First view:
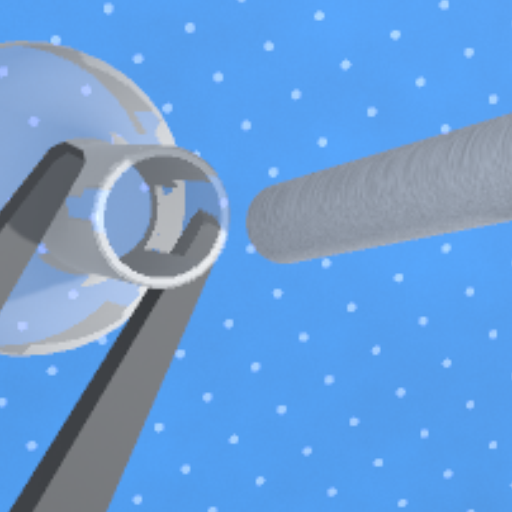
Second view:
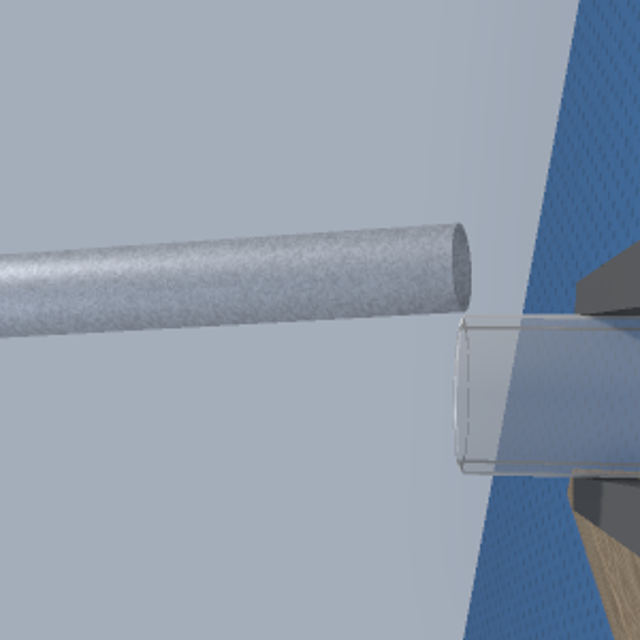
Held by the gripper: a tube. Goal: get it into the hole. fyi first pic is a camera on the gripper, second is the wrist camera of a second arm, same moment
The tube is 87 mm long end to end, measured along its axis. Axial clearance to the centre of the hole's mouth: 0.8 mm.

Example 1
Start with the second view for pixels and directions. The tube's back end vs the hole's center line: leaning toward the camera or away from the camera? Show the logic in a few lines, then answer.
Leading end at (462, 267)
50 mm back along its center line: (53, 293)
If it were straight, that would be at (33, 265)
The difference has a component of 17.0 px away from the camera
At about 3.0 px/mm, that's 17.0 / 3.0 = 5.7 mm
Its back end leans asin(5.7 / 50) = 7° that way, so its leading end points toward the camera
=> away
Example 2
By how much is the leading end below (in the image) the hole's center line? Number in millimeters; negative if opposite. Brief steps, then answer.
Leading end at (462, 267), hole at (461, 394)
Gap along the axis ≈ 0.8 mm
Pushed straight in, it lands at (469, 267)
Its miss has a component of 126.8 px up in the image
Scale that way ≈ 9.04 px/mm
Offset = 126.8 / 9.04 = 14.0 mm
=> -14.0
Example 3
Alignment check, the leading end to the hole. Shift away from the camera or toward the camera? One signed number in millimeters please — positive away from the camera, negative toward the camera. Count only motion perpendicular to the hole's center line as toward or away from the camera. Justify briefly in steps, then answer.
The second view: leading end at (462, 267), hole at (461, 394)
The first view: leading end at (284, 223), hole at (163, 216)
Let g be the gap along the axis, d the offset away from the second view's camera, and s the offset downward in the second view
s ≈ -14.0 mm
In the second view it looks 0.2 mm out along the axis: 0.99 g - 0.1 d = 0.2
In the first view it looks -1.2 mm across the axis (down is positive): -0.94 d - 0.34 s = -1.2
Solving: g = 0.8 mm, d = 6.3 mm
=> -6.3
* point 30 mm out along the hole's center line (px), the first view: (245, 228)
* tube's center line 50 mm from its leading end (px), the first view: (455, 181)
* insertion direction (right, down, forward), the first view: [-0.38, -0.01, 0.92]
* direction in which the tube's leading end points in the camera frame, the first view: [-0.38, 0.12, 0.92]
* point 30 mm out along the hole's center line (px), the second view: (193, 390)
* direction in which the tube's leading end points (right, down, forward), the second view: [0.97, -0.04, -0.23]
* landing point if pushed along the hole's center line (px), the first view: (281, 223)
